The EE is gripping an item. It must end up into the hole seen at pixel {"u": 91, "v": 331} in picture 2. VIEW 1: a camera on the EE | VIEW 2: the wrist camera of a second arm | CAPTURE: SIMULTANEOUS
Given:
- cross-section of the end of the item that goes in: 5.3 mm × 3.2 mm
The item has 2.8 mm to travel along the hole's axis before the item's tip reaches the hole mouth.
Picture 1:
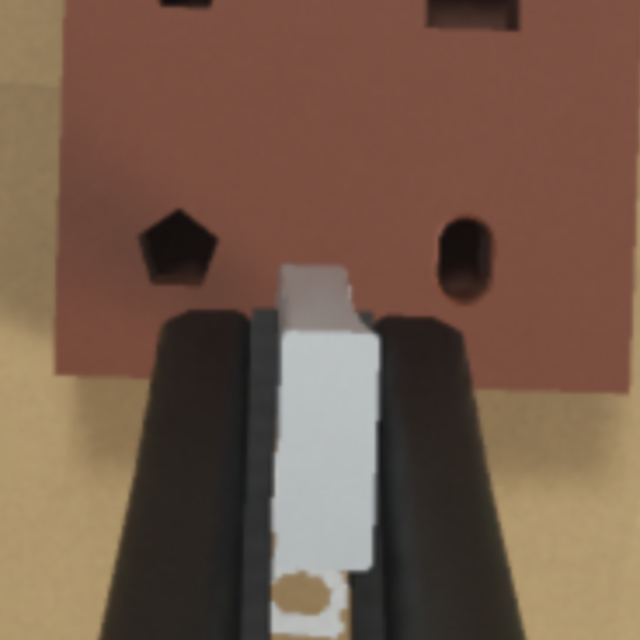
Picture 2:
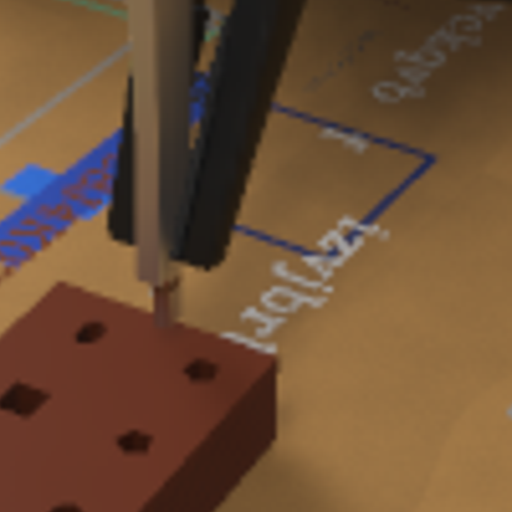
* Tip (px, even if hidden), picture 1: (307, 336)
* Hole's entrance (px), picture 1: (464, 259)
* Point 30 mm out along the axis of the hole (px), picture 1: (505, 293)
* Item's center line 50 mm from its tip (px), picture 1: (324, 435)
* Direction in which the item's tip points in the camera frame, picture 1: [0.01, -0.04, 1.00]
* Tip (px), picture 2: (167, 319)
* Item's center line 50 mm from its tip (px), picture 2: (160, 7)
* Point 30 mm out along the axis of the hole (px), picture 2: (81, 157)
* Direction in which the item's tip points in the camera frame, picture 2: [0.04, 0.72, 0.69]
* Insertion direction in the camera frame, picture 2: [0.04, 0.72, 0.69]
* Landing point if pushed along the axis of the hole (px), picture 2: (167, 334)
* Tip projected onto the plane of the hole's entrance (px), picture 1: (307, 332)

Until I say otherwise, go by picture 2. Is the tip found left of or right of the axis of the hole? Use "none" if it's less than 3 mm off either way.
Right

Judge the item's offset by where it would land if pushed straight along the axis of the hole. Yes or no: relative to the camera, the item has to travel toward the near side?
No

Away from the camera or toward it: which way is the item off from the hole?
toward

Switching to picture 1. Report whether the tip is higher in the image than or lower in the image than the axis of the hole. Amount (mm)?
Lower, 4.9 mm

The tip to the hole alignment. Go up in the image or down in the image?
Up

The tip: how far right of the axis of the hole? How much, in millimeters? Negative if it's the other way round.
-10.4

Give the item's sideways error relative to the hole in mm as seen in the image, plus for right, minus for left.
-10.4 mm
